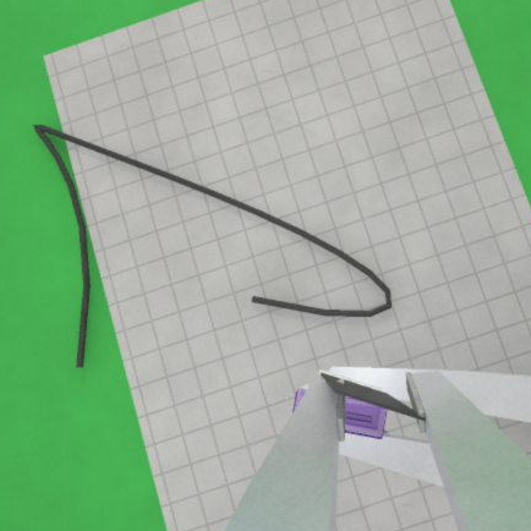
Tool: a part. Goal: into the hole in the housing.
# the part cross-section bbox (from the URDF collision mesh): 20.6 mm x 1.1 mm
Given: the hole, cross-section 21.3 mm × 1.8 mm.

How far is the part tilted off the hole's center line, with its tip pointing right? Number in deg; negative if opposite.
-9
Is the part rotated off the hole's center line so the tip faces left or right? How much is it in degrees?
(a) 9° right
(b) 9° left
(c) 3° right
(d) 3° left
b
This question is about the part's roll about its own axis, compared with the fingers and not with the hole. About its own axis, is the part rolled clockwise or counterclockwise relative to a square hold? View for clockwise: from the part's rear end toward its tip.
clockwise
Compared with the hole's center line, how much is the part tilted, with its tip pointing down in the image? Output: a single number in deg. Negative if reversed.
-1
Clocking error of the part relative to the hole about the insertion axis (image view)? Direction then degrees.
CW 8 deg
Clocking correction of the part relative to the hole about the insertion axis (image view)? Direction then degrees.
CCW 8 deg
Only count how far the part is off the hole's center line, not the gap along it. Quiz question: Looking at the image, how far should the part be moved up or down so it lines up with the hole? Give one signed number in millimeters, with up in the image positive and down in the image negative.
-11.5 mm
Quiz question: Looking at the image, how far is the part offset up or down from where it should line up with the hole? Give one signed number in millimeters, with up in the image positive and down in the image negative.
+11.5 mm
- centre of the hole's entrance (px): x=339, y=414
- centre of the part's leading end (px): x=349, y=380
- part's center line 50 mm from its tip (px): x=379, y=404
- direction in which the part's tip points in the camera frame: [-0.15, 0.08, 0.99]
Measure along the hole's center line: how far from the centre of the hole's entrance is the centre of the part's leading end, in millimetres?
Hard to tell when looking along the axis: roughly 0 to 10 mm. A look from the side would settle it.
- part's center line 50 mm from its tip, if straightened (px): x=343, y=398
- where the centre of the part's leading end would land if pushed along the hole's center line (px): x=350, y=378
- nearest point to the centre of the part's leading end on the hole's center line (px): x=338, y=418
